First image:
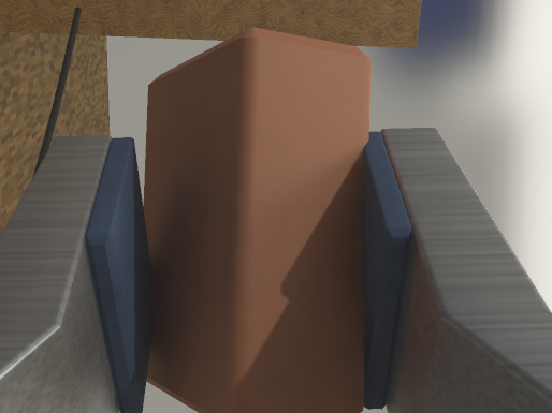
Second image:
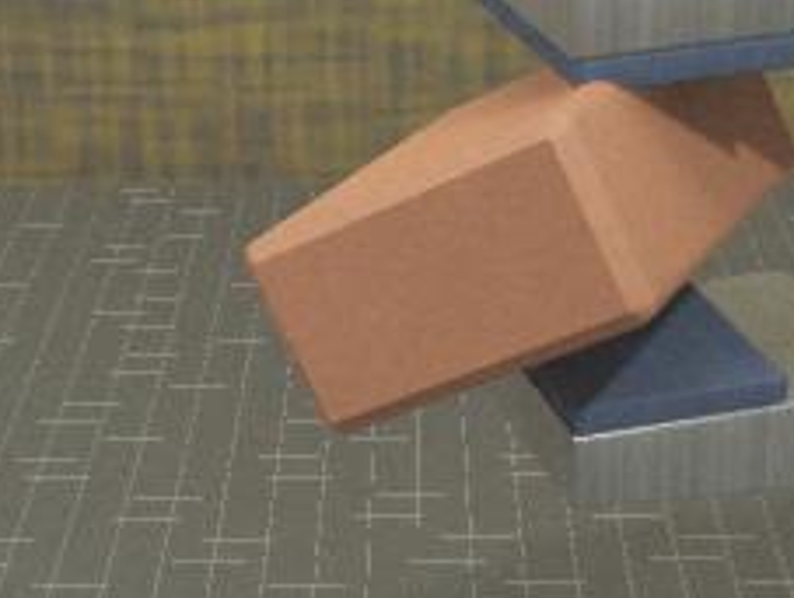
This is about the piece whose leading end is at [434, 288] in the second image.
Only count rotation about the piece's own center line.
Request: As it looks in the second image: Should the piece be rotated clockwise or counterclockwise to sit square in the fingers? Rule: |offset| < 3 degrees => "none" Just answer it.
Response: clockwise
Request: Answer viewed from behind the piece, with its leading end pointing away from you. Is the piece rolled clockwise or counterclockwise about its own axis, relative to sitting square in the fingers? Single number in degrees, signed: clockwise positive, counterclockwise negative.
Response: 28
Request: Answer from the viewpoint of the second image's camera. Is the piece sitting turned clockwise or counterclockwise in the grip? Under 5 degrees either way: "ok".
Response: counterclockwise
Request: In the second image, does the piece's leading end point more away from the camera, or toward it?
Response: toward
